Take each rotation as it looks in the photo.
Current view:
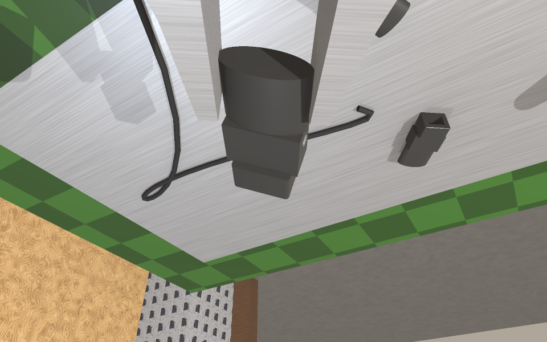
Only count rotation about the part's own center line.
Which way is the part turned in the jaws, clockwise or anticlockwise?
Clockwise
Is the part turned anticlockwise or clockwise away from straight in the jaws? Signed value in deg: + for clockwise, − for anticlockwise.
16
